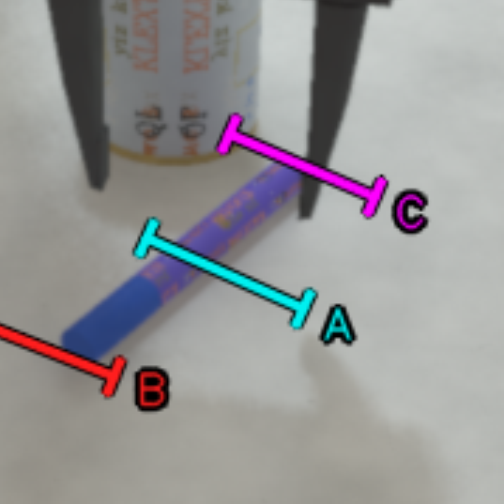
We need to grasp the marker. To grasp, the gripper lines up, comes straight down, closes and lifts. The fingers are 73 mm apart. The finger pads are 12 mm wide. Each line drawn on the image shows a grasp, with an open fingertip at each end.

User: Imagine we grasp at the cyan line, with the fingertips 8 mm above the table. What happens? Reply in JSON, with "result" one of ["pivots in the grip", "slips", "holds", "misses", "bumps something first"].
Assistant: {"result": "holds"}
